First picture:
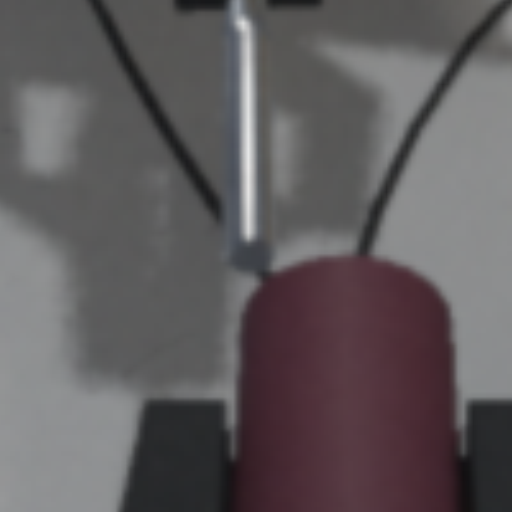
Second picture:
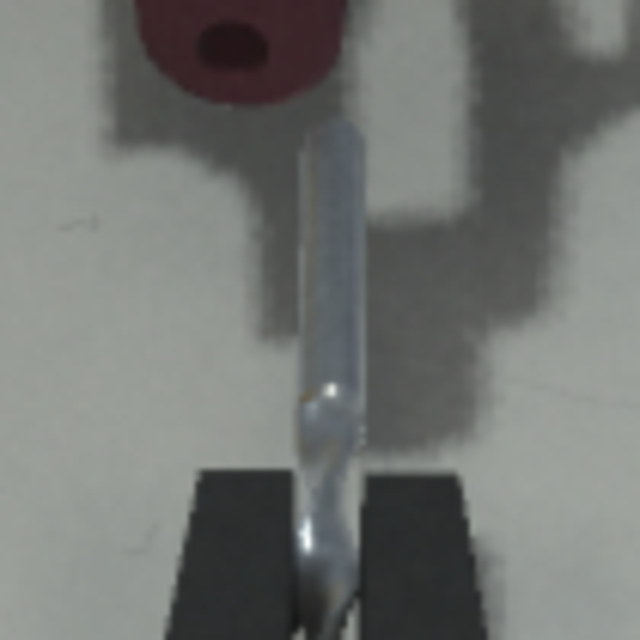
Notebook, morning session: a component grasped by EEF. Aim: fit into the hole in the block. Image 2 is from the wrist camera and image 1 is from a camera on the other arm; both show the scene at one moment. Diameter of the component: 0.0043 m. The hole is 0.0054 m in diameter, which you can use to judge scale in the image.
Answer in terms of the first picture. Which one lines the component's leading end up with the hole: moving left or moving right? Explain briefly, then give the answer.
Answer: Leading end at (249, 259), hole at (352, 376)
Gap along the axis ≈ 10.6 mm
Pushed straight in, it lands at (244, 361)
Its miss has a component of 107.9 px left
Scale that way ≈ 13.28 px/mm
Offset = 107.9 / 13.28 = 8.1 mm
So: right

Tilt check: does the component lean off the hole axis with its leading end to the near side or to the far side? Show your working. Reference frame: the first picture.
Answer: Leading end at (249, 259)
30 mm back along its center line: (246, 10)
If it were straight, that would be at (261, 23)
The difference has a component of 13.0 px to the near side
At about 8.99 px/mm, that's 13.0 / 8.99 = 1.4 mm
Its tail end leans asin(1.4 / 30) = 3° that way, so its leading end points to the far side
So: far side
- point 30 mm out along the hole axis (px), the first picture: (350, 114)
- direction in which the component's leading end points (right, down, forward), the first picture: [0.04, 0.80, -0.60]
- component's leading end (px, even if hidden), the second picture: (334, 138)
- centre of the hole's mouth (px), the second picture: (232, 50)
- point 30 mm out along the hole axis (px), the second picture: (192, 362)
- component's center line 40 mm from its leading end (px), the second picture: (326, 609)
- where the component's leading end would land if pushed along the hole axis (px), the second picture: (342, 36)
